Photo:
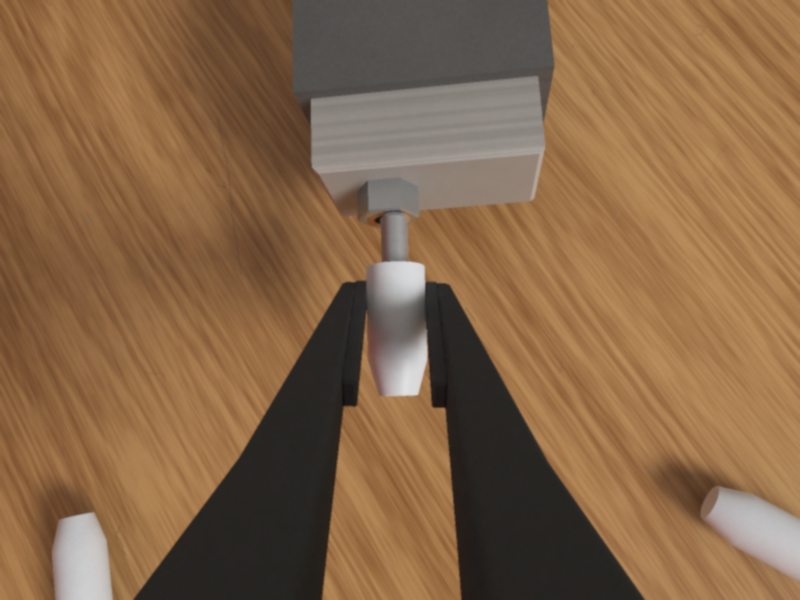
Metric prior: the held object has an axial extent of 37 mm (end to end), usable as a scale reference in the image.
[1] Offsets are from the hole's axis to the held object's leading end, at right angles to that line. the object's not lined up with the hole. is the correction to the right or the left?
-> to the left
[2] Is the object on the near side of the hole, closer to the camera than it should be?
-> Yes
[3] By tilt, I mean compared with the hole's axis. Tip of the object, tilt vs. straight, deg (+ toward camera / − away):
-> 4°
